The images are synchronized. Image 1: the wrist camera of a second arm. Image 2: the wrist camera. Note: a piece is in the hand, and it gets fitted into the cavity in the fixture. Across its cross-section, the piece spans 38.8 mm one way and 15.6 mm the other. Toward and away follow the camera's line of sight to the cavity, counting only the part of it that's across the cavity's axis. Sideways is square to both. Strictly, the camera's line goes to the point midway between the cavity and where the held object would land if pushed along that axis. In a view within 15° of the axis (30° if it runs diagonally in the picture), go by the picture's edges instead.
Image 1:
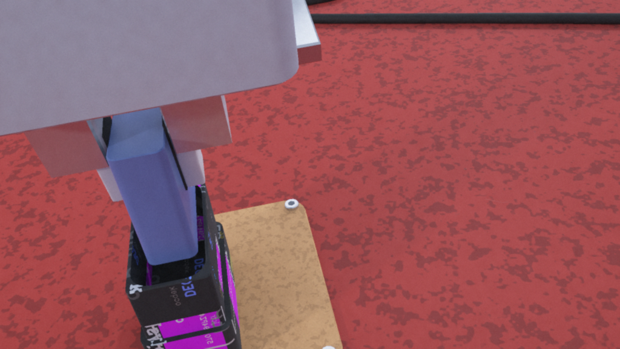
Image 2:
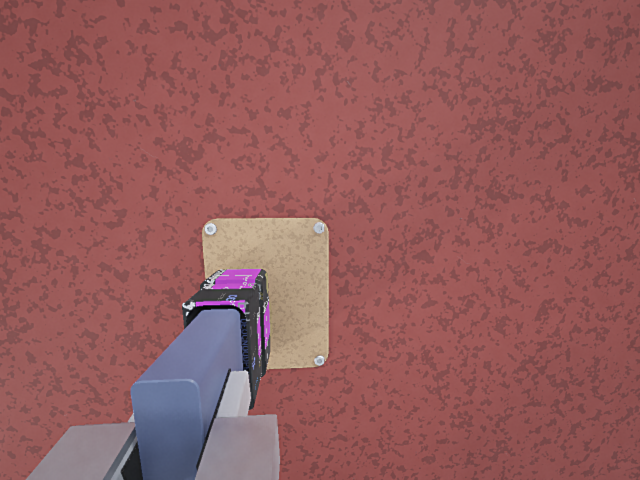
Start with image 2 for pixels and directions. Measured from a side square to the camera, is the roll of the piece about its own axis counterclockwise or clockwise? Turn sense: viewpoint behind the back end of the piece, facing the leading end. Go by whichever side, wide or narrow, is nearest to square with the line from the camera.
counterclockwise
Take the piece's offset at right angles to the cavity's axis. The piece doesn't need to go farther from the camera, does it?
Yes, it does.
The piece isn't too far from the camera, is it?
No, it isn't.
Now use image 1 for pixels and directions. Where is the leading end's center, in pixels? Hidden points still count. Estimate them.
[173, 220]
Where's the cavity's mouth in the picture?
[168, 229]
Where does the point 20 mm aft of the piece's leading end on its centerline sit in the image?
[157, 173]
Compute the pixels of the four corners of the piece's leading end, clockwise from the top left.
[151, 188], [194, 180], [198, 257], [147, 267]
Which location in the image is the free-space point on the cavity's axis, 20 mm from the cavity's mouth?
[152, 182]
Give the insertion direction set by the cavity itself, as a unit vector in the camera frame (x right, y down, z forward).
[0.10, 0.78, 0.62]
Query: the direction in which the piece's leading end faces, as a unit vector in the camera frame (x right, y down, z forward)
[0.10, 0.78, 0.62]
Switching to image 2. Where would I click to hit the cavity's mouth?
[219, 359]
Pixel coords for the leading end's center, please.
[222, 355]
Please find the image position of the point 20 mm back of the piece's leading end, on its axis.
[203, 391]
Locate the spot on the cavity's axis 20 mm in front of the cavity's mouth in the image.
[200, 395]
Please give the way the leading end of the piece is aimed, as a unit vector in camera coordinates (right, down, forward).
[-0.06, -0.17, 0.98]
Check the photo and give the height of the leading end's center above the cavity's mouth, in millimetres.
1
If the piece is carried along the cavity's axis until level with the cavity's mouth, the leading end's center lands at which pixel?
[223, 353]
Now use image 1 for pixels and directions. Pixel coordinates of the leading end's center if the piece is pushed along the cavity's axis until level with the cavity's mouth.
[174, 223]
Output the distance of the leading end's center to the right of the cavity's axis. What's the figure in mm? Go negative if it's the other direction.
2
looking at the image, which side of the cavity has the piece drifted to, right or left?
right
